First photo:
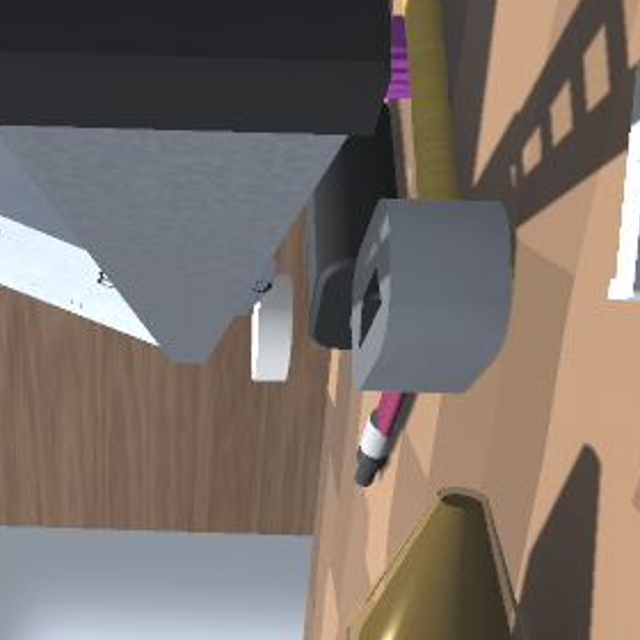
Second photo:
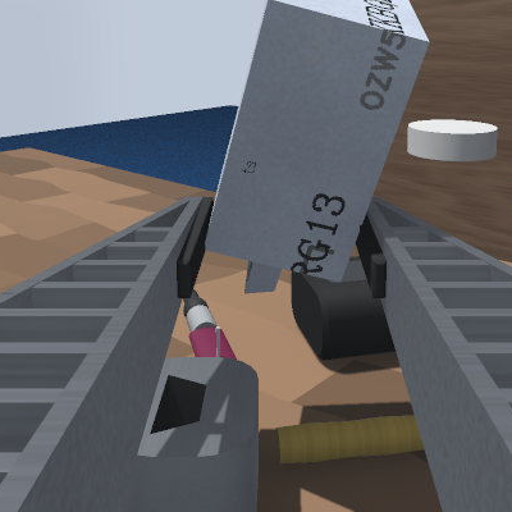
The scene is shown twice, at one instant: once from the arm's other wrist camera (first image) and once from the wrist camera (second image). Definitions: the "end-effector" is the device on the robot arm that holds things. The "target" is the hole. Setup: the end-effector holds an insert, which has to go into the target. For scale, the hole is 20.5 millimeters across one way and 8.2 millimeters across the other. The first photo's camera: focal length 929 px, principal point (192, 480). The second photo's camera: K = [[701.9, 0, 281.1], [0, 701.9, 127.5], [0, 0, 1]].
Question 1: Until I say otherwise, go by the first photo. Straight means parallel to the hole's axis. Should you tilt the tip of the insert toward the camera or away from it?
toward

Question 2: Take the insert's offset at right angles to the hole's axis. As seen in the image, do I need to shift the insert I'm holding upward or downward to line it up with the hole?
downward

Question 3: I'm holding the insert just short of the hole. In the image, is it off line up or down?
up

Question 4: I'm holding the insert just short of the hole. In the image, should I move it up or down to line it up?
down

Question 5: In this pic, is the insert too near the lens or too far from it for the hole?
Too far

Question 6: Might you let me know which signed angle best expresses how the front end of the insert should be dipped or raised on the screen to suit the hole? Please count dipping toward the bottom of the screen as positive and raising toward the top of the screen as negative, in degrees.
-20°

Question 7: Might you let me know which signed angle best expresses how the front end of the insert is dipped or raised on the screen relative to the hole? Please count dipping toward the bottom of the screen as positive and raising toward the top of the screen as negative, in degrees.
+20°

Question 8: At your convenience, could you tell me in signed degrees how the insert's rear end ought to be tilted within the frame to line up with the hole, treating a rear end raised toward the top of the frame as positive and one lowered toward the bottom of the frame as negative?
-20°
